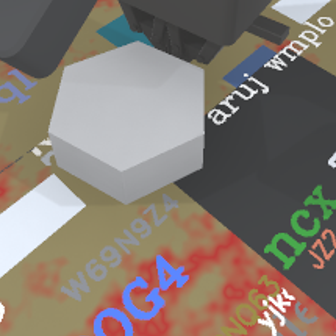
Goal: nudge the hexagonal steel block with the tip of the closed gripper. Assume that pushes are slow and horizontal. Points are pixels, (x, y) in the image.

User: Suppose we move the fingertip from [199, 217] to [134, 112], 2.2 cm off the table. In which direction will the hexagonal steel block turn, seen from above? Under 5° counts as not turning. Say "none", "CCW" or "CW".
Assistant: none
